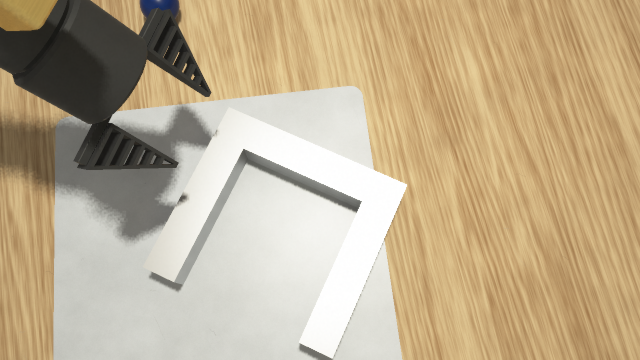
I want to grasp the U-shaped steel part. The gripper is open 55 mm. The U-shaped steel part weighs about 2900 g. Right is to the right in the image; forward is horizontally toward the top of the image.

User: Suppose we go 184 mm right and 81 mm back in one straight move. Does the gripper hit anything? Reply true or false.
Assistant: false
